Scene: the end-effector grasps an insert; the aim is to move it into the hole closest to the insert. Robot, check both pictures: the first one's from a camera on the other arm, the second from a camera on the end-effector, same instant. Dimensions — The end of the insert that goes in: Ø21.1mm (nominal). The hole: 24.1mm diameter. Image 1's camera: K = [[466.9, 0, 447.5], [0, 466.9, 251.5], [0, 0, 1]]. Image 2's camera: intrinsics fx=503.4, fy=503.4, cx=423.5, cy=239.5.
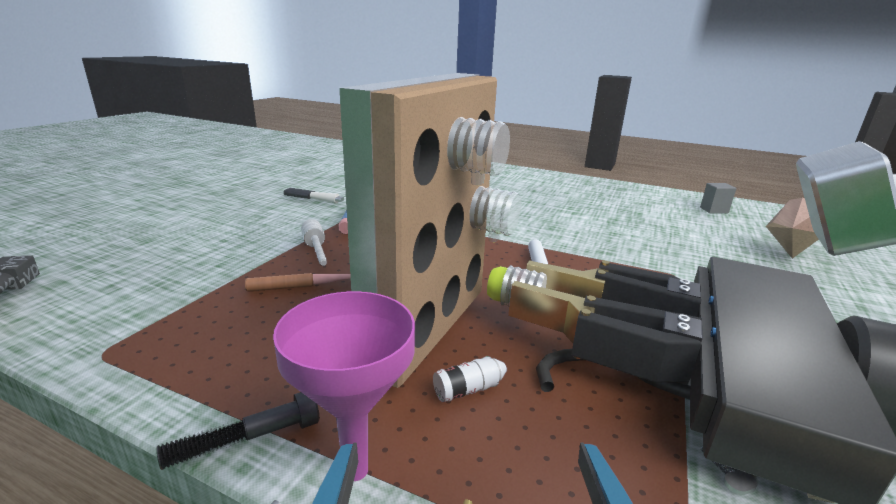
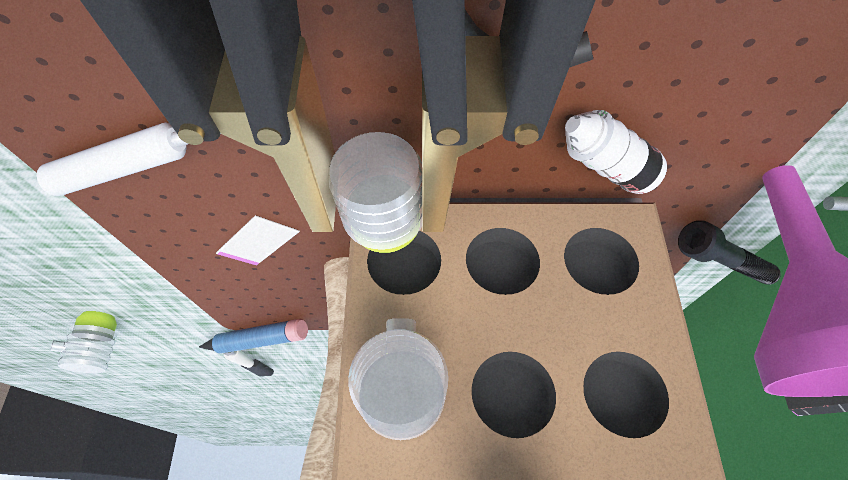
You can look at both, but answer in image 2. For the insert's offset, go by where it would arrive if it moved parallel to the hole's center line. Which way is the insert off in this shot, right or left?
It's off to the left.
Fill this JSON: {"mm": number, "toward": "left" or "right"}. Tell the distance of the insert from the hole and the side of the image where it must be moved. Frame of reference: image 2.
{"mm": 4.3, "toward": "right"}
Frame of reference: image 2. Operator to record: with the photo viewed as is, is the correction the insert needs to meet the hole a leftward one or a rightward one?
Rightward
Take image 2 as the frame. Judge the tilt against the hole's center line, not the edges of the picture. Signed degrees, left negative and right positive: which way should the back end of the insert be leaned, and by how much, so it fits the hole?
+2°
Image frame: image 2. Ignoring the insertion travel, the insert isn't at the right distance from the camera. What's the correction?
Bring it closer to the camera.
